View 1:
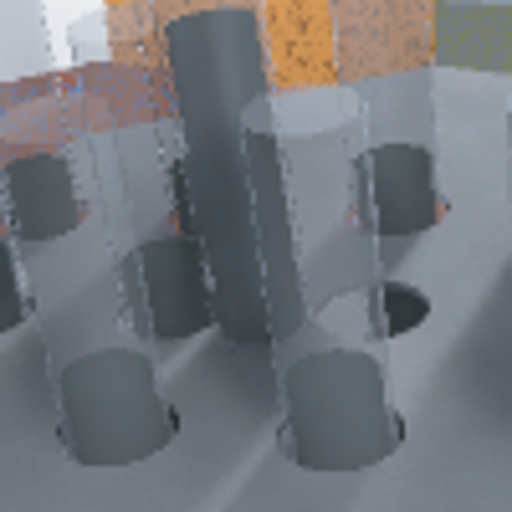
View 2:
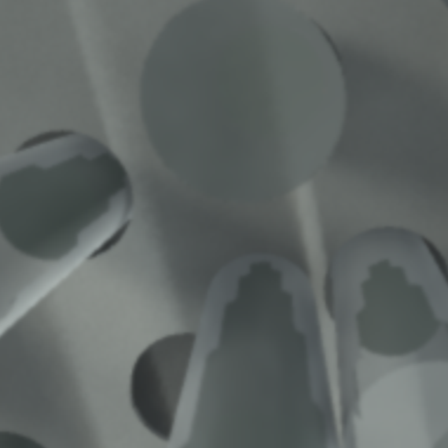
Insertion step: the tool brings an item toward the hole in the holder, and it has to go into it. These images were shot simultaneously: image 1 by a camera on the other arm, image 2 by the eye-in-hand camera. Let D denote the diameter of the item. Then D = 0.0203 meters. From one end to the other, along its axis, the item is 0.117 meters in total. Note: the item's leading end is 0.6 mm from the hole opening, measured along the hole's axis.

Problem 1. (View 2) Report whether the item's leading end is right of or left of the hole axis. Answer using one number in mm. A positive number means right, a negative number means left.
8.0
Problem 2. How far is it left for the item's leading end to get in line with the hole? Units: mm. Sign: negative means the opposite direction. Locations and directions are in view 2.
8.0
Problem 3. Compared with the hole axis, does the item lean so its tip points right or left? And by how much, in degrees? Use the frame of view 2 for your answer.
Left, 3°
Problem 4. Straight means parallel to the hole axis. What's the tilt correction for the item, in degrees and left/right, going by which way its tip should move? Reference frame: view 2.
3° right
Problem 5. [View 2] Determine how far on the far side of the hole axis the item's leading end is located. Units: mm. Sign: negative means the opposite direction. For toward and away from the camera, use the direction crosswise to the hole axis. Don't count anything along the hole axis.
-21.1
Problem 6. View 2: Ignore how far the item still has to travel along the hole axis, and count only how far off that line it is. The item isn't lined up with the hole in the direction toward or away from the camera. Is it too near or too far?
Too near
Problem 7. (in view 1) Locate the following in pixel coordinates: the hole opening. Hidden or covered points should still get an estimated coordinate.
(371, 309)
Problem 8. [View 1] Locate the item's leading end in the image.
(264, 329)
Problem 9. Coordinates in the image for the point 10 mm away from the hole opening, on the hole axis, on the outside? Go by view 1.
(367, 267)
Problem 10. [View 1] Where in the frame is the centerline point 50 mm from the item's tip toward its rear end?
(223, 100)
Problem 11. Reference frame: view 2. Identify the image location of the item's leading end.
(261, 304)
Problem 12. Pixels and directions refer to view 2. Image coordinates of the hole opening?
(189, 390)
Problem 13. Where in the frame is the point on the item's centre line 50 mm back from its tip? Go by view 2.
(256, 421)
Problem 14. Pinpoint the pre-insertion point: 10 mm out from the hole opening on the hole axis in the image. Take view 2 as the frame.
(181, 412)
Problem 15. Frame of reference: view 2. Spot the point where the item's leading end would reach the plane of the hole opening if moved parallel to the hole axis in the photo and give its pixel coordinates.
(261, 303)
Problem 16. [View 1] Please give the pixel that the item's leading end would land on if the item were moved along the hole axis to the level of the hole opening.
(264, 332)
